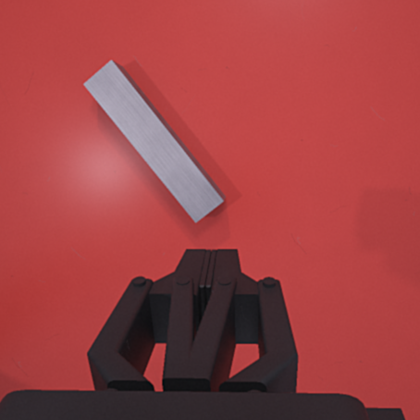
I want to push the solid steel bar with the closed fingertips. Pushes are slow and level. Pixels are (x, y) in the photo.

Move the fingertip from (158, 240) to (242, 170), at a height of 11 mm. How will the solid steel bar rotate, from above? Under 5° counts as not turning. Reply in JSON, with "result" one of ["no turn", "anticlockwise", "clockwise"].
{"result": "anticlockwise"}
